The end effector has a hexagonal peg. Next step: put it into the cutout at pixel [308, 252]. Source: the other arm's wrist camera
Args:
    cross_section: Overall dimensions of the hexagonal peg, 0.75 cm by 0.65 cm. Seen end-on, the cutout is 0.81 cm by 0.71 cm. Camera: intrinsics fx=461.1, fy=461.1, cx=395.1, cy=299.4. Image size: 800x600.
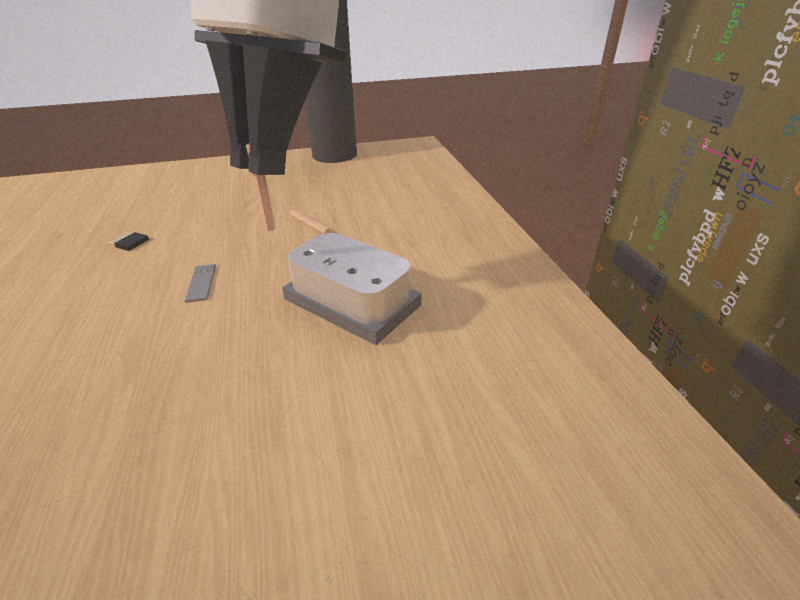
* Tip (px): (270, 229)
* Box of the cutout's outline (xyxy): [302, 249, 313, 255]
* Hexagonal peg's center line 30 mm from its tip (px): (261, 186)
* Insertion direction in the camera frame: [0.02, 0.80, 0.60]
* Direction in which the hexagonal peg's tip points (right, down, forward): [0.02, 0.80, 0.60]
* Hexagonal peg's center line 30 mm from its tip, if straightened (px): (261, 186)
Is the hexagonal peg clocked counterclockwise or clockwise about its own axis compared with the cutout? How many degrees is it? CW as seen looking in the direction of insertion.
Can't tell exactly from this view: somewhere between 26 degrees clockwise and 14 degrees counterclockwise. A closer look or another angle would help.
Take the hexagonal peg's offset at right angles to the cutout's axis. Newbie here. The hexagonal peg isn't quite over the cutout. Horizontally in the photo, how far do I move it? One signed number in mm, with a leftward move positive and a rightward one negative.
-22.2 mm
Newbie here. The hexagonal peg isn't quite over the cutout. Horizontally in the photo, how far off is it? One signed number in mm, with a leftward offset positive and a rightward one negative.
+22.2 mm
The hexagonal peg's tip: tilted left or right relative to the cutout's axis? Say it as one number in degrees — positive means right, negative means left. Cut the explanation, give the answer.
0
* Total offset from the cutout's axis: 22.2 mm
